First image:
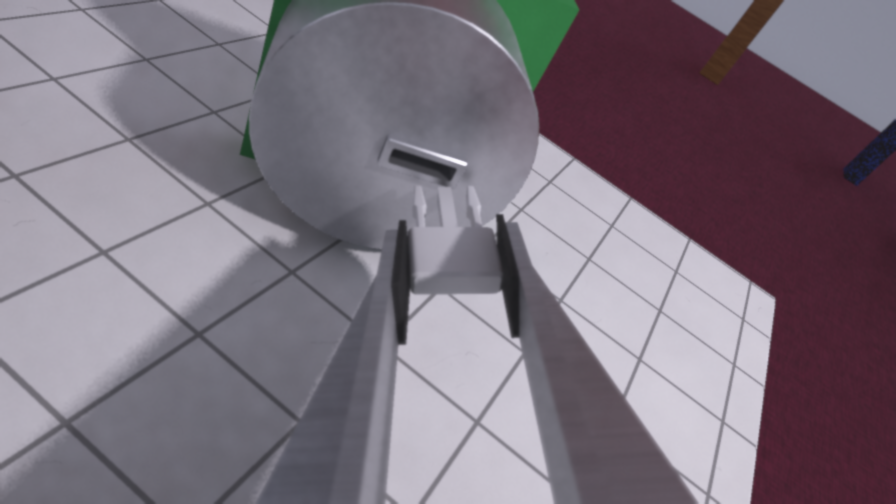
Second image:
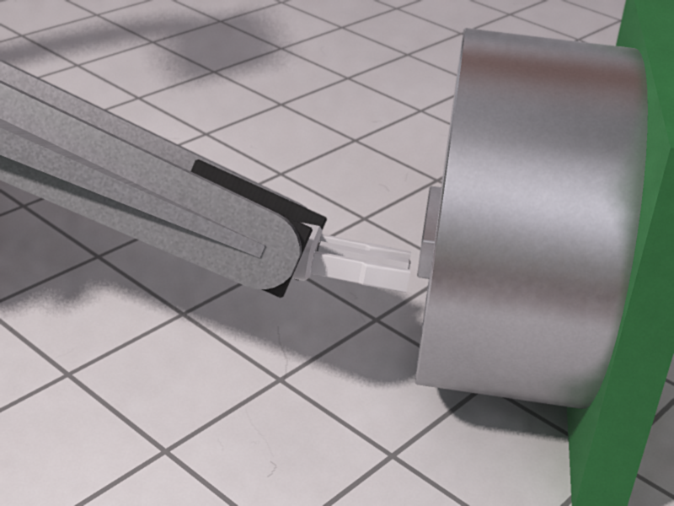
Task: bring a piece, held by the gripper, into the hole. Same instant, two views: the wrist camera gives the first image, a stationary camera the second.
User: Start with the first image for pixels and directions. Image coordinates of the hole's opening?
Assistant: (422, 165)
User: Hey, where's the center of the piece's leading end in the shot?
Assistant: (443, 192)
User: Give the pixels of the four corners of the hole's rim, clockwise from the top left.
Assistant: (393, 147), (457, 168), (450, 182), (386, 162)
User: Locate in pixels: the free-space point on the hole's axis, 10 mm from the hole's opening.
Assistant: (423, 184)
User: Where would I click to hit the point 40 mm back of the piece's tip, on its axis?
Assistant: (455, 274)
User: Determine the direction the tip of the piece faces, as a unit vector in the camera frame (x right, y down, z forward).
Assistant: [-0.09, -0.64, 0.76]
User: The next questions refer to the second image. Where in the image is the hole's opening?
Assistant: (423, 230)
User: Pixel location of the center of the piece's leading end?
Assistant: (408, 271)
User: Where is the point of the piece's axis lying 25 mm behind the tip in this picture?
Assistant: (308, 251)
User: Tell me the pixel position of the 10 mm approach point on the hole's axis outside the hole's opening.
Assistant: (383, 224)
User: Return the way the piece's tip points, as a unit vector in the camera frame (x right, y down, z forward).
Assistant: [0.98, 0.19, -0.02]
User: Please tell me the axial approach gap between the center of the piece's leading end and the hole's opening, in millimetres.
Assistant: 2.1 mm
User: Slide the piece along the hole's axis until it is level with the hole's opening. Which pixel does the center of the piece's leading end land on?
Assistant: (417, 272)
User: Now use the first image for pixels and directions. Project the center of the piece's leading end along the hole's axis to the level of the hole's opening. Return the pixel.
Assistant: (443, 188)
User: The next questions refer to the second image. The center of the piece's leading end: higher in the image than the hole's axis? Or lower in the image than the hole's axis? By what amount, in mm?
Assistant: Lower, 10.6 mm
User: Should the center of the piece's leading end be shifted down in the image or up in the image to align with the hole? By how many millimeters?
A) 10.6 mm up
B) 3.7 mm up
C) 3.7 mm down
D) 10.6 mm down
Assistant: A
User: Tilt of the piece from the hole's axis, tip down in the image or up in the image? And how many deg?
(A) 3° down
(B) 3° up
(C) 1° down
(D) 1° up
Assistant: A
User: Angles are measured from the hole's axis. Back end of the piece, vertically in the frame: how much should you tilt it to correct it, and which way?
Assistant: 3°, down
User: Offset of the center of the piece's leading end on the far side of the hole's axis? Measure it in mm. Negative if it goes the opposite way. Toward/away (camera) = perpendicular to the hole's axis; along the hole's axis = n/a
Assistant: -4.8
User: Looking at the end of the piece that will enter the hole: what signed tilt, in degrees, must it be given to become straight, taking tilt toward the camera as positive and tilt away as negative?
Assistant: 3°
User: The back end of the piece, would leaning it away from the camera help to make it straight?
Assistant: Yes
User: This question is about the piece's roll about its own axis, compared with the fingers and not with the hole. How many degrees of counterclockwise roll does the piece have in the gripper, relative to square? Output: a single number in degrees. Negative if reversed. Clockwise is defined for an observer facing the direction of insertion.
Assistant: -7
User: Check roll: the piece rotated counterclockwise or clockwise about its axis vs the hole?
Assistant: Counterclockwise
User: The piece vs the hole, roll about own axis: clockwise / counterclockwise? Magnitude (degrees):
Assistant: Counterclockwise, 19°
